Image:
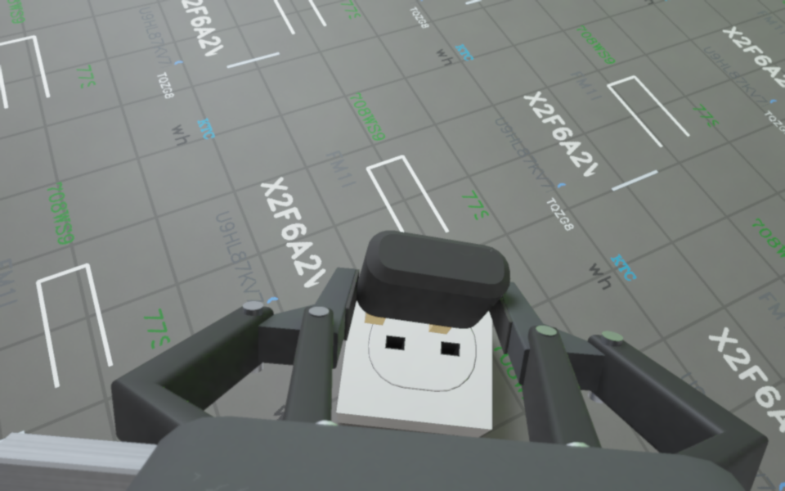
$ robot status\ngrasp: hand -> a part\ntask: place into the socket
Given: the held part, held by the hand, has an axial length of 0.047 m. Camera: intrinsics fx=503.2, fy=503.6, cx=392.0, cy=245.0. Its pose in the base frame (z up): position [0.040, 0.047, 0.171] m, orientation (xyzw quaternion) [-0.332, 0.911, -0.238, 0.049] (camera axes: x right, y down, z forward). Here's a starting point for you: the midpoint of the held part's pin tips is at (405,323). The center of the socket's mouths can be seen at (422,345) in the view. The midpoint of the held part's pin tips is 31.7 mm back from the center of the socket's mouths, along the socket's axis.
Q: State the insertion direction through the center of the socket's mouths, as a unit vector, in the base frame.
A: [0.00, 0.00, -1.00]
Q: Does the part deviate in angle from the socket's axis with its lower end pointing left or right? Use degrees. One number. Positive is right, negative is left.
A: -5
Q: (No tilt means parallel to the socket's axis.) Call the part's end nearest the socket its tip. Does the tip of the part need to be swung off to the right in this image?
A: Yes.
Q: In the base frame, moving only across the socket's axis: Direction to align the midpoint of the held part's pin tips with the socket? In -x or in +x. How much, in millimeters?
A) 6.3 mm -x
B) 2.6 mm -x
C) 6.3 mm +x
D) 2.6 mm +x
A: A
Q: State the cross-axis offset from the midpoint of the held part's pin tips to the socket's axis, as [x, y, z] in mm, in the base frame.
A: [-6.3, -7.7, 0.0]
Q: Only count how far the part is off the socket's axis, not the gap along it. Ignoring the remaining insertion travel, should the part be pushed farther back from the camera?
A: Yes.
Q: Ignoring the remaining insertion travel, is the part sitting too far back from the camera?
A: No.
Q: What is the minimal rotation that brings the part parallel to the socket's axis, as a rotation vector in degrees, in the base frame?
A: [-6, 4, 0]
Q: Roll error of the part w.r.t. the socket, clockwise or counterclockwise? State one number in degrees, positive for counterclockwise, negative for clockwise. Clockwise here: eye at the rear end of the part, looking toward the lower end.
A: 1
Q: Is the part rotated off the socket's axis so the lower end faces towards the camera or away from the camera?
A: towards
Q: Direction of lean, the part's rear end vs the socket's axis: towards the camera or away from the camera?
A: away
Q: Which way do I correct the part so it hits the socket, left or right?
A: right
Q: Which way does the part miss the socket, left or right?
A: left
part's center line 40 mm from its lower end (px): (435,270)
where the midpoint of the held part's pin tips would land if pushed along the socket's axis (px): (398,350)
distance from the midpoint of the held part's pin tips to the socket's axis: 10.0 mm
